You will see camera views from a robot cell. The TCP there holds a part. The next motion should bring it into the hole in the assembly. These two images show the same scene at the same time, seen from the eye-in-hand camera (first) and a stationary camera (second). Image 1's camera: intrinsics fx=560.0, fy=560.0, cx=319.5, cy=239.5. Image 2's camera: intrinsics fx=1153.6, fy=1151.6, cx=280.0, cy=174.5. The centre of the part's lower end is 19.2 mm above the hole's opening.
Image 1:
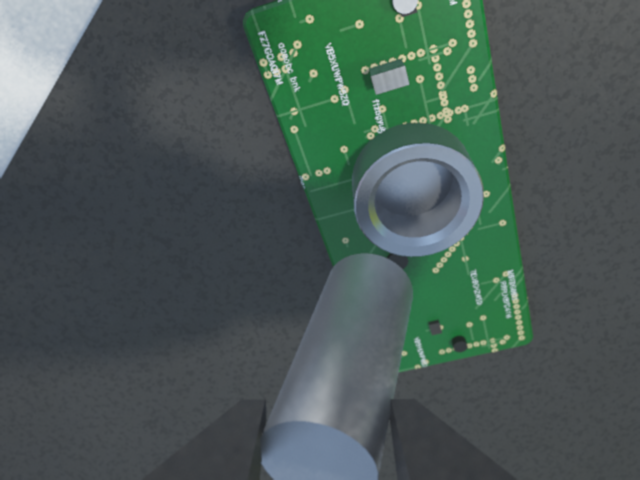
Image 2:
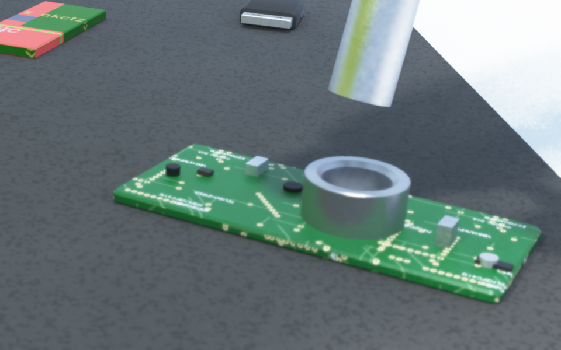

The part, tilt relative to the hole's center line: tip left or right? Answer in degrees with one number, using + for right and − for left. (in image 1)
14
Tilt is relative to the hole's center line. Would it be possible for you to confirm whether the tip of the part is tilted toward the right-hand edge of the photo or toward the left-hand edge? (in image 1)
It is tilted toward the right-hand edge.
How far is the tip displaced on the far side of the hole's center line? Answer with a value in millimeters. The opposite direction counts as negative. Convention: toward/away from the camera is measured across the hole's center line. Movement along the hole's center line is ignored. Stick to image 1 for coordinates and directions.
9.1
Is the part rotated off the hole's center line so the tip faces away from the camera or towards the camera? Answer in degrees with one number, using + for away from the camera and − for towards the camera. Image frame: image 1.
4
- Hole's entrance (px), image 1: [418, 204]
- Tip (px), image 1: [369, 290]
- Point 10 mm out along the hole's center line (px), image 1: [424, 224]
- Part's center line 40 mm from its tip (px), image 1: [329, 422]
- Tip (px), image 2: [359, 97]
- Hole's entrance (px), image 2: [357, 175]
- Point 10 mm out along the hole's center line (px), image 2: [361, 144]
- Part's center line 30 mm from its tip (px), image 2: [385, 4]
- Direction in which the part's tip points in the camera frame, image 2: [-0.25, 0.95, 0.19]
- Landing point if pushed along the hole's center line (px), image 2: [352, 154]
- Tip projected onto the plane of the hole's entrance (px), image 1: [364, 245]
